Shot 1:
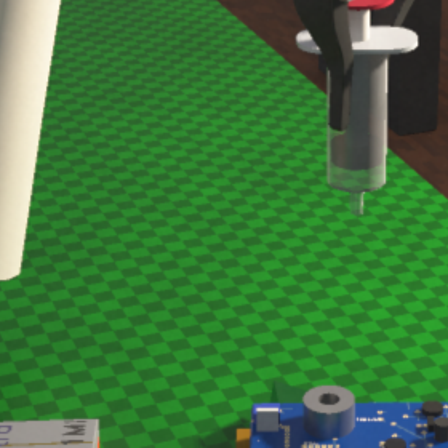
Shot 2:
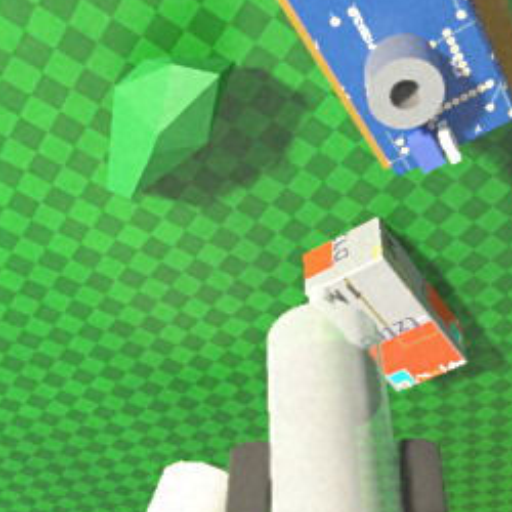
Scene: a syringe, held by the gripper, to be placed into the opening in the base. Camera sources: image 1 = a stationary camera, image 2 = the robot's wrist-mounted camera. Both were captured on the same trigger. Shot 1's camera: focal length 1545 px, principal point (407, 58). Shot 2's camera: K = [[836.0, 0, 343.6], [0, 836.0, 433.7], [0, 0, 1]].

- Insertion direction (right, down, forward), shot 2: [-0.05, -0.81, 0.59]
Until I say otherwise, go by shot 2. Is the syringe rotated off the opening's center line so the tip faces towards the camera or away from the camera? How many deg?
Towards, 0.2°
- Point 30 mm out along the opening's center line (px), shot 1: (329, 321)
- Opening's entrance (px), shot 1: (329, 399)
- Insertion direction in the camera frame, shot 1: [-0.03, 0.94, 0.34]
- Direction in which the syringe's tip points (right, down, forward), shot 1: [-0.02, 0.93, 0.36]
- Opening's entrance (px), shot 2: (405, 94)
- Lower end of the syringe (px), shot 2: (320, 293)
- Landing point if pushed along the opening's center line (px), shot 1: (353, 368)
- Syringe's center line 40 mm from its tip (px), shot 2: (334, 471)
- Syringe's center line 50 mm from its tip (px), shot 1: (357, 76)
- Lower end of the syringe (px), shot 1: (356, 212)
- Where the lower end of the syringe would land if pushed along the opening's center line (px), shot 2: (311, 105)
